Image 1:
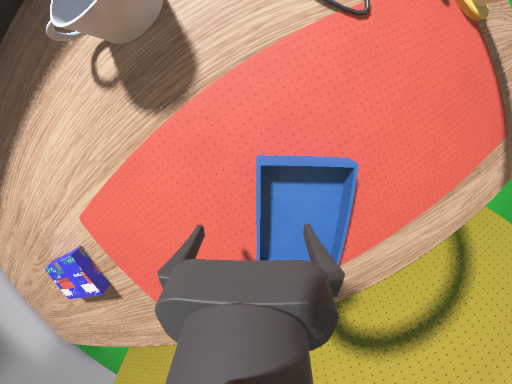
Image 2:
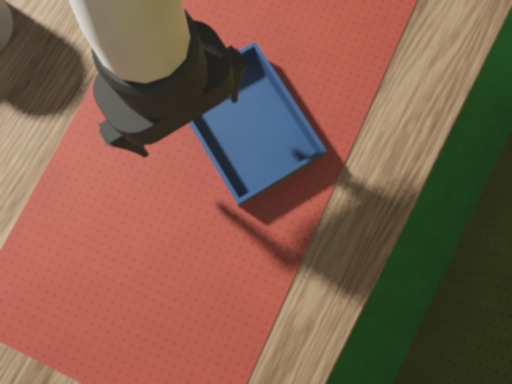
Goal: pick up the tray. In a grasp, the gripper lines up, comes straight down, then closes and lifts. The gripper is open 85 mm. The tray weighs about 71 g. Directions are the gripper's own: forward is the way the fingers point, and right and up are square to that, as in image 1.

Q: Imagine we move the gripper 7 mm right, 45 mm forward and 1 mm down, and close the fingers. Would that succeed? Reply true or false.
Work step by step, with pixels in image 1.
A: Open fingertips: (221, 208) and (303, 207)
Their height above the table: 14 mm
Way in: clear.
The fingers overlap it by 12 mm from their tips.
Width at the pads: 3 mm
Once gripped, the pads press on it head-on.
Weight: about 71 g
Center of mass: (301, 216), 49 mm horizontally from the middle of where it's gripped
The pads can hold that.
Answer: true

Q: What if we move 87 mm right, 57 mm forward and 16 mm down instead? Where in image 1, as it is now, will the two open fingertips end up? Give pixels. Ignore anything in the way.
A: (295, 215) and (364, 212)

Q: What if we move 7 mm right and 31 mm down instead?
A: (216, 258) and (307, 258)

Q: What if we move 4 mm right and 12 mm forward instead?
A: (211, 224) and (305, 223)
